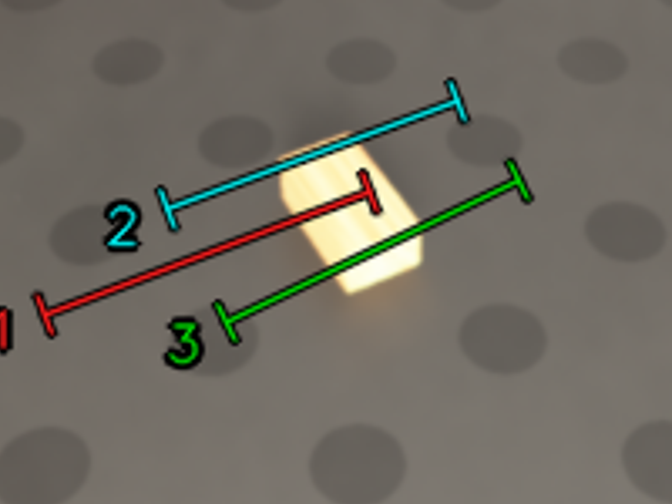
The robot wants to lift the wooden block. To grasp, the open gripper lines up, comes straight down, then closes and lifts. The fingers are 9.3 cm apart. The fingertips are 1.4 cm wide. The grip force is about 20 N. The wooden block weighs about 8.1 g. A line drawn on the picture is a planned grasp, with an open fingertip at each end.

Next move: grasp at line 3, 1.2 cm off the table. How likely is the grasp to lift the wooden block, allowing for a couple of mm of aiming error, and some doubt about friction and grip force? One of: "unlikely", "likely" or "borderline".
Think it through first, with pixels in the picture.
Open fingertips: [226, 322] and [518, 180]
Way in: clear.
The fingers overlap it by 0.4 cm from their tips.
Width at the pads: 2.2 cm
Once gripped, the pads press on it head-on.
Weight: about 8.1 g
Center of mass: [348, 211], 1.7 cm horizontally from the middle of where it's gripped
The pads can hold that.
Answer: likely
